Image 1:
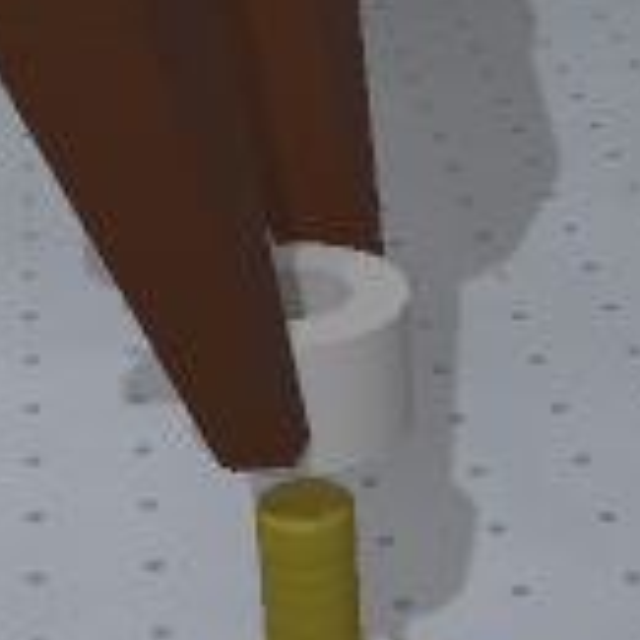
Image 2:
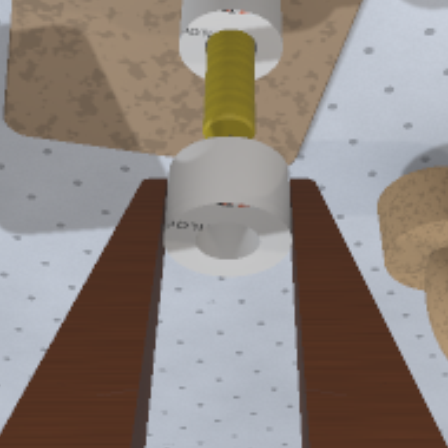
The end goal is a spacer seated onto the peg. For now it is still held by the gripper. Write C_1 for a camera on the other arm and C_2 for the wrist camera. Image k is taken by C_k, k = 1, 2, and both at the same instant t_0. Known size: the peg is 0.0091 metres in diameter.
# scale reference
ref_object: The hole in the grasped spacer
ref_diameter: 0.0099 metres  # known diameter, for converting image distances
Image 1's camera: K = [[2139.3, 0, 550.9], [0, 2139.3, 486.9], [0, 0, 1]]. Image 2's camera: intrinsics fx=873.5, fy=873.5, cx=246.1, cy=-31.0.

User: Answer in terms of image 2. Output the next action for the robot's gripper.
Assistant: It's lined up and straight, so push it straight on.
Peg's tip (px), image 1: [304, 499]
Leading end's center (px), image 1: [302, 421]
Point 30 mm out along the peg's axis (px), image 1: [285, 193]
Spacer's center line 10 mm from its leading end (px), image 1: [295, 321]
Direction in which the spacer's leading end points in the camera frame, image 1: [-0.01, 0.85, 0.52]
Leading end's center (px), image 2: [229, 173]
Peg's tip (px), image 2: [229, 134]
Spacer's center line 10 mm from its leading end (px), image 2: [228, 226]
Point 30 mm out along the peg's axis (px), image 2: [225, 297]
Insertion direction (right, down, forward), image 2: [0.00, -0.64, 0.77]
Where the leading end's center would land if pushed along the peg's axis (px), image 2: [229, 135]
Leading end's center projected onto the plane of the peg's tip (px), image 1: [306, 499]
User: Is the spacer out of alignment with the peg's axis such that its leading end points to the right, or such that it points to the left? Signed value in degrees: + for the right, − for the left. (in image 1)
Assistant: 0
